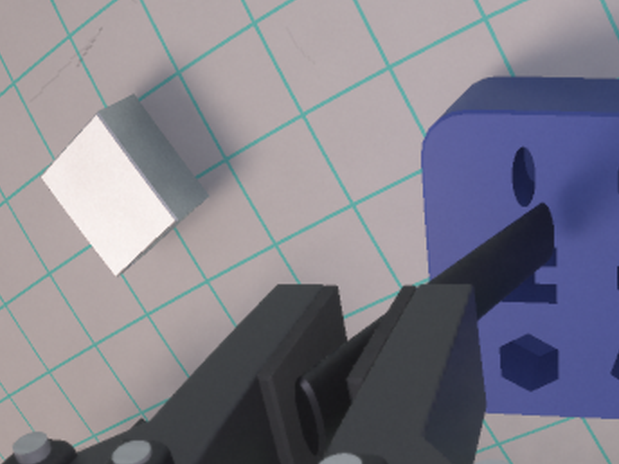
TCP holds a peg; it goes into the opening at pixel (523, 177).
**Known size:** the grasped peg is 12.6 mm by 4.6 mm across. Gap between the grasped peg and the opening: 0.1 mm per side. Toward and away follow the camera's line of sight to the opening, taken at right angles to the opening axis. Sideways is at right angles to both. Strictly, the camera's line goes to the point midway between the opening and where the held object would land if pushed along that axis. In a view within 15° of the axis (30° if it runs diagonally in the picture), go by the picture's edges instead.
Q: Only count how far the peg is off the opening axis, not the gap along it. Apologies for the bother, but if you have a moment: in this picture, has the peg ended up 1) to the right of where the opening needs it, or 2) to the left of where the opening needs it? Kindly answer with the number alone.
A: 1

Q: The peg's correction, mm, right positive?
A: -8.2 mm

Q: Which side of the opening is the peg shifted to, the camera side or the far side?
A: The far side, 7.0 mm.

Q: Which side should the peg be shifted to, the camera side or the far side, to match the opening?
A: The camera side, 7.0 mm.

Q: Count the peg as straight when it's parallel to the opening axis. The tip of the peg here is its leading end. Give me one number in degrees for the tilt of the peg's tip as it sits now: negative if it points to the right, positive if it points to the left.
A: -17°

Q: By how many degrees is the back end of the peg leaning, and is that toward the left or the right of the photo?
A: 17°, toward the left.

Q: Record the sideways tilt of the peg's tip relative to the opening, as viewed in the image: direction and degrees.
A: Right, 17°
